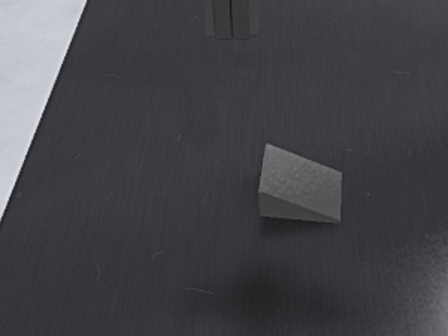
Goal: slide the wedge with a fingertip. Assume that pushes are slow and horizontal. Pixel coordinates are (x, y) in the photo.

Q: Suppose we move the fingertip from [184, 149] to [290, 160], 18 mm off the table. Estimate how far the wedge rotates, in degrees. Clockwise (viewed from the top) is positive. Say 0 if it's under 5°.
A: 29

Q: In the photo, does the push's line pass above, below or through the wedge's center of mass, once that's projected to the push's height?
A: Above it

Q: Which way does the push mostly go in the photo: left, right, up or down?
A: right
